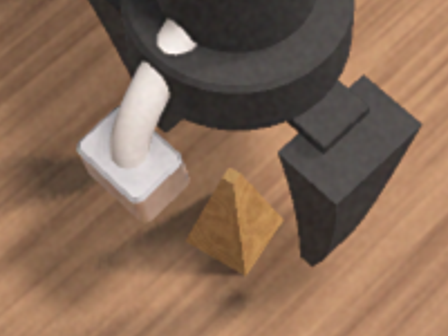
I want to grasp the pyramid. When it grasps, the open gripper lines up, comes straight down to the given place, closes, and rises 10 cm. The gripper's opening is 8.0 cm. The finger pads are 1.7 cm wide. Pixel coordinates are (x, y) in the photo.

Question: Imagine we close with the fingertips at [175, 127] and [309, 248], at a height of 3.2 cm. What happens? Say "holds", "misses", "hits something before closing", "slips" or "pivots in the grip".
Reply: holds
